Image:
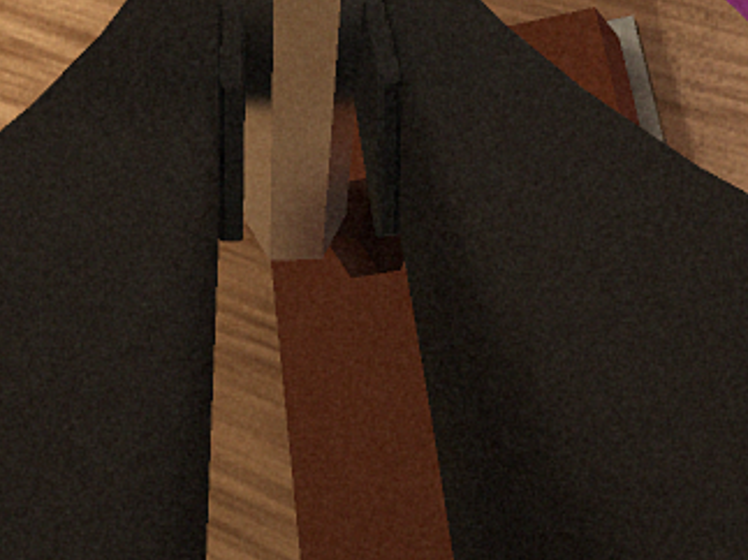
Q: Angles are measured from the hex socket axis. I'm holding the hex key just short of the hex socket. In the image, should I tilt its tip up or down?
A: Up
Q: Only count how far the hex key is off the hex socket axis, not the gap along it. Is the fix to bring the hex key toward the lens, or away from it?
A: Toward the lens, 3.1 mm.
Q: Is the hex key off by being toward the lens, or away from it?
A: Away from the lens, 3.1 mm.
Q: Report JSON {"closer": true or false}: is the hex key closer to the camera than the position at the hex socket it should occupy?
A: {"closer": false}
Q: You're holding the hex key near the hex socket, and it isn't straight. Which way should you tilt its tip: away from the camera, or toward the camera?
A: toward
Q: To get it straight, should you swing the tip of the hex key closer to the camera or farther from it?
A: closer
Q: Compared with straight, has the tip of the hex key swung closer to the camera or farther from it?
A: farther
